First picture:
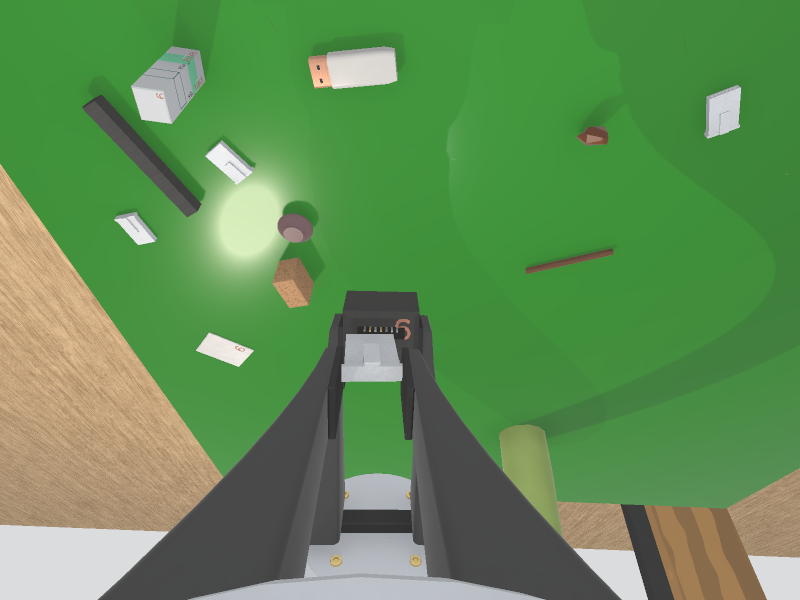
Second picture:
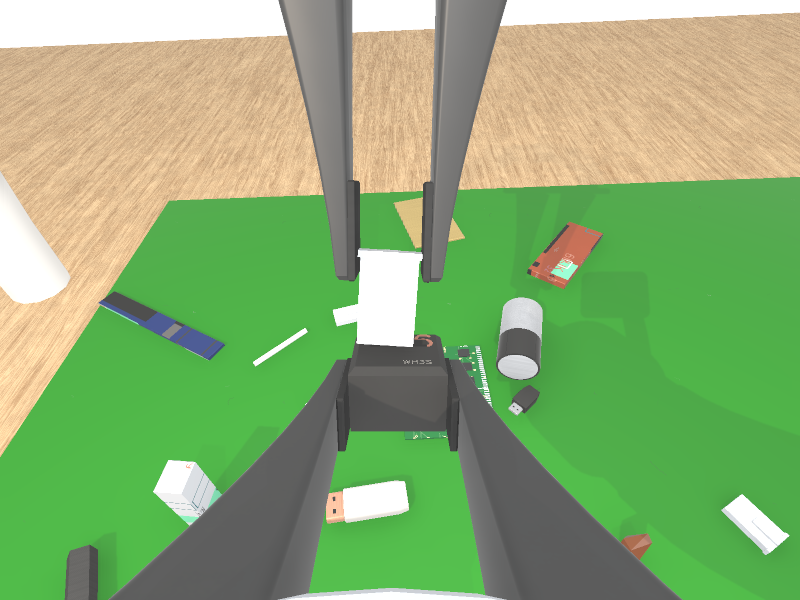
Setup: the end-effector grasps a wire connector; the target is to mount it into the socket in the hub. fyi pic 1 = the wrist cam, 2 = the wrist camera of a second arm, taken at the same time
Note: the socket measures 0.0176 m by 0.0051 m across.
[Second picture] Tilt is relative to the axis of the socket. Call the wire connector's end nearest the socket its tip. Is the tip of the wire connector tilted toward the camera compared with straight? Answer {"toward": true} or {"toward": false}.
{"toward": true}
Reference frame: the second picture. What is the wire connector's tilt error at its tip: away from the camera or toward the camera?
The tip is off by 7° toward the camera.
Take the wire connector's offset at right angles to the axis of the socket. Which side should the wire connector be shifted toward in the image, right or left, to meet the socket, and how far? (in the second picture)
Right, 4.1 mm
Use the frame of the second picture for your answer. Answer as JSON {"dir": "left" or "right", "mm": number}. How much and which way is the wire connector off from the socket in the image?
{"dir": "left", "mm": 4.1}
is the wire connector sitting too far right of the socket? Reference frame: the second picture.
no
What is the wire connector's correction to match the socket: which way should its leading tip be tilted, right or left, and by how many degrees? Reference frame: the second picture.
Right, 4 degrees
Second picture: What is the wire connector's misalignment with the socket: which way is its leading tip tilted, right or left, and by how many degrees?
Left, 4 degrees
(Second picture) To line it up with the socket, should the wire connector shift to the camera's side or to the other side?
the other side
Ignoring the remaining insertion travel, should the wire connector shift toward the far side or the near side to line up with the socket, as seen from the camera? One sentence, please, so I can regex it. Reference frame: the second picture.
It should shift toward the far side.
